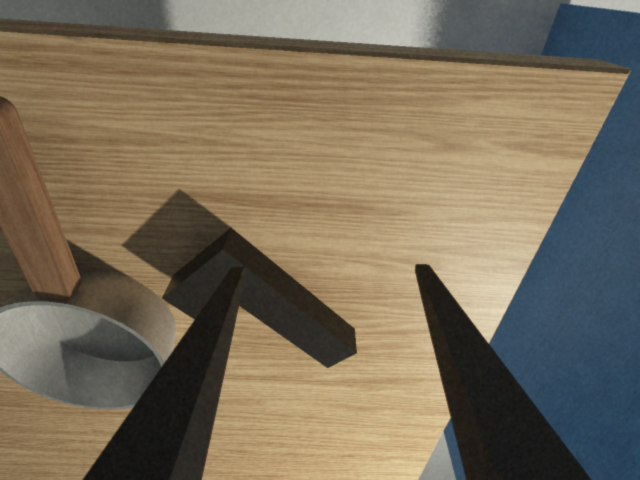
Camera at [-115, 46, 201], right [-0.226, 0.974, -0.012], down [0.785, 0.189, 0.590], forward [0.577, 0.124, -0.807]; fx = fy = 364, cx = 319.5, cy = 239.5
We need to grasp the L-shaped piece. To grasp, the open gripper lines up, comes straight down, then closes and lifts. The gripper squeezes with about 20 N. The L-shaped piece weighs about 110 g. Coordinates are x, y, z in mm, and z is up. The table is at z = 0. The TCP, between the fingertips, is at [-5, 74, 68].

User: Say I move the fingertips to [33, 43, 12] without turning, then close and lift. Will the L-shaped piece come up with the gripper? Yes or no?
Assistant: No
